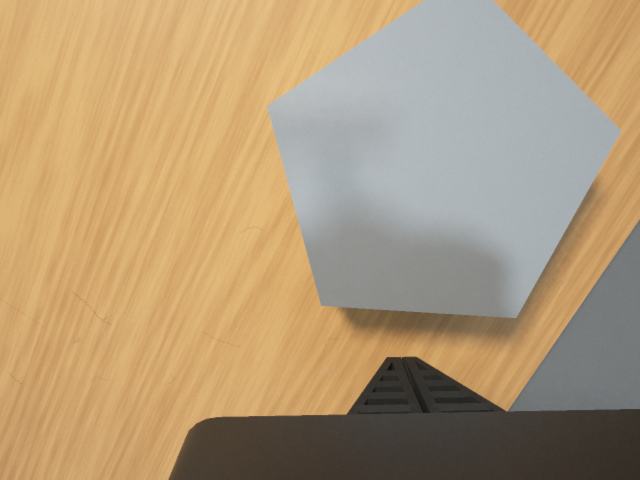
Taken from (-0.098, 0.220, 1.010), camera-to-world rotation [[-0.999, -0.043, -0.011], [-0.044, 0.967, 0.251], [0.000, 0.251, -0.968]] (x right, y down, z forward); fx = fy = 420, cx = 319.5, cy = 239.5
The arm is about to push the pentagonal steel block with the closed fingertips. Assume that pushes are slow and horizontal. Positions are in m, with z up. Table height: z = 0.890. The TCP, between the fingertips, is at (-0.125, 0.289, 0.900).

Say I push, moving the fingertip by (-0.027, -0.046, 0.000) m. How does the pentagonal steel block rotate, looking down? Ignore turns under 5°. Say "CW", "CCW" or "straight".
CCW
